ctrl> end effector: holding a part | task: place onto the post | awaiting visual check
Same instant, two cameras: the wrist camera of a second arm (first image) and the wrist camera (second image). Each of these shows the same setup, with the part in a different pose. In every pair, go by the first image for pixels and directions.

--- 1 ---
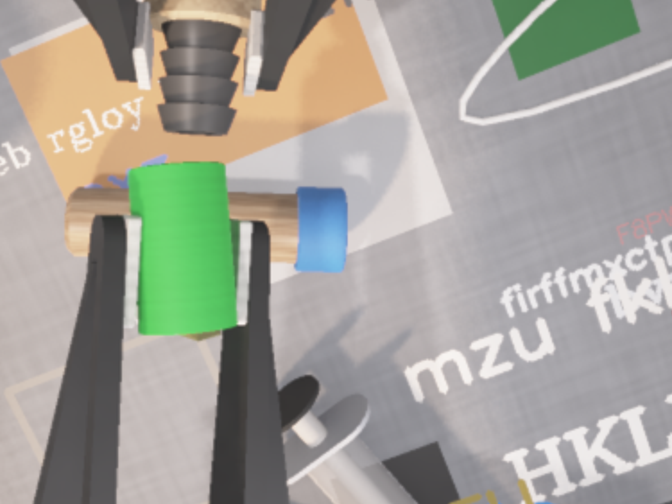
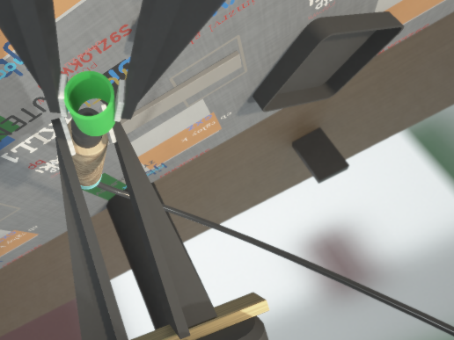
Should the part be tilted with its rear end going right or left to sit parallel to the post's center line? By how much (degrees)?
7 deg left
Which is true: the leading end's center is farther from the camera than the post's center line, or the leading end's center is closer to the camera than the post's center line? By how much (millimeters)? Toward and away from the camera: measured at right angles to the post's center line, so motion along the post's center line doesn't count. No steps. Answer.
1.4 mm closer

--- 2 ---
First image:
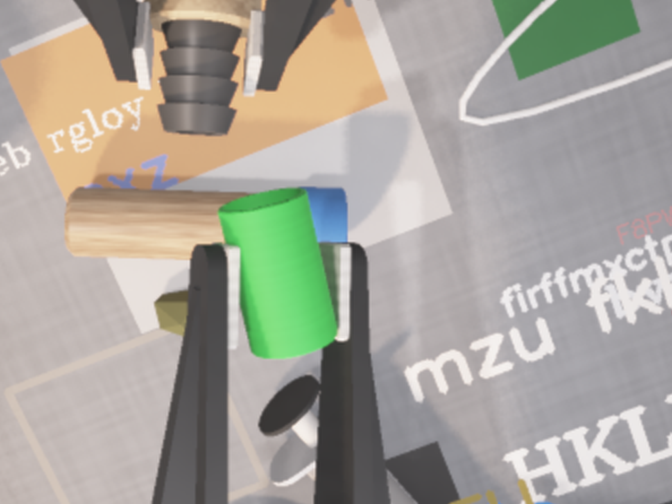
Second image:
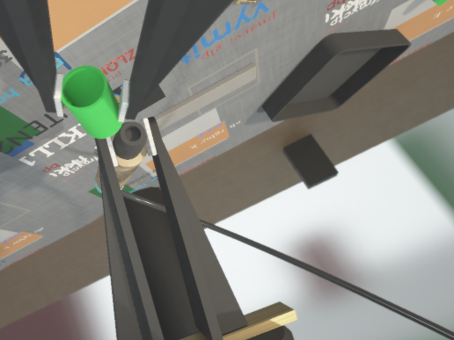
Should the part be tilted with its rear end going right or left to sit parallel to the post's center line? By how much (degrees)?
16 deg left
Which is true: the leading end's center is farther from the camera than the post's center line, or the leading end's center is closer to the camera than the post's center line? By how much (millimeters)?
6.6 mm farther

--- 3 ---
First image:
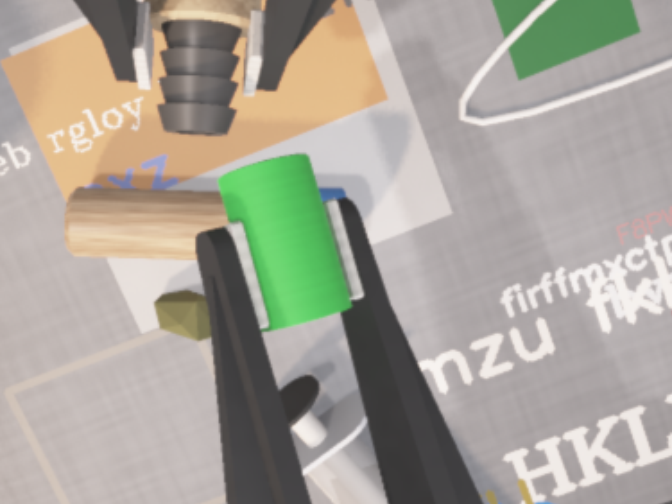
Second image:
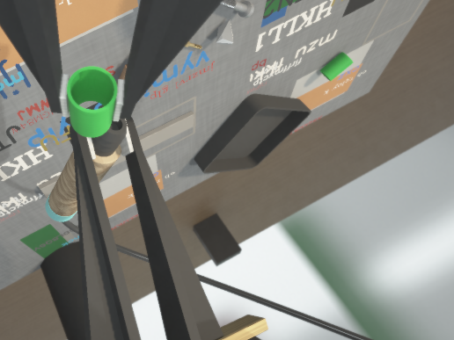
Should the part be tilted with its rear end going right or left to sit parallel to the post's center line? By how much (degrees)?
18 deg left
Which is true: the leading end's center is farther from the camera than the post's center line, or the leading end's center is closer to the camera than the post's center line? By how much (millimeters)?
1.6 mm farther

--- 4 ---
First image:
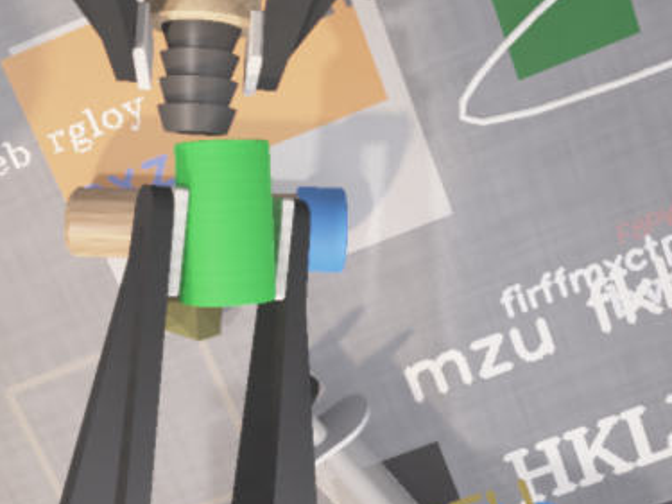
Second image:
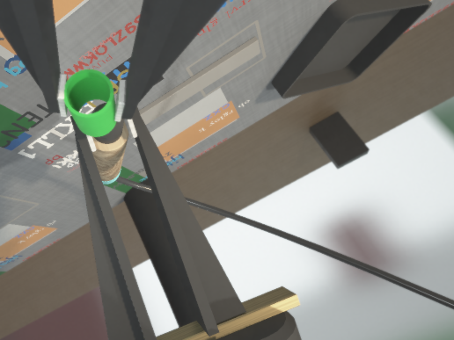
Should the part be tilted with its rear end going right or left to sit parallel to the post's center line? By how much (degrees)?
5 deg left
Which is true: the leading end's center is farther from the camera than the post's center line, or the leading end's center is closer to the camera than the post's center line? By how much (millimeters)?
0.4 mm farther

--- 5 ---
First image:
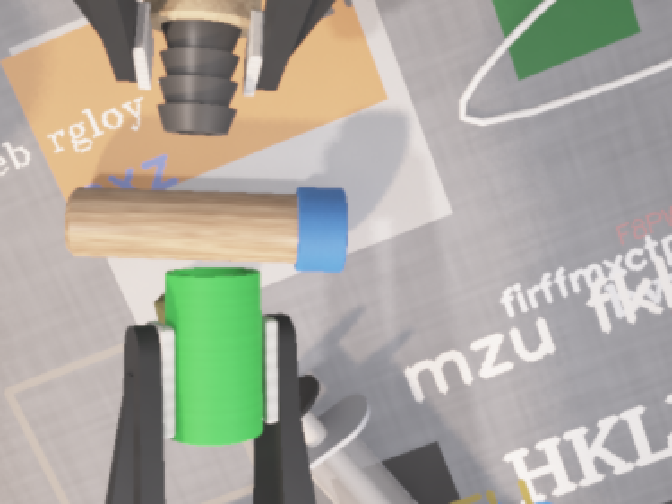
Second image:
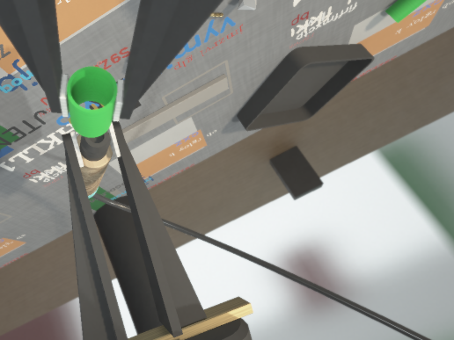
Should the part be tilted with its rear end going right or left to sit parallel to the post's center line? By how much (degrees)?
4 deg left
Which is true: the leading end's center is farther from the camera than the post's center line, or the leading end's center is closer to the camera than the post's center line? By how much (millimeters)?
0.6 mm farther
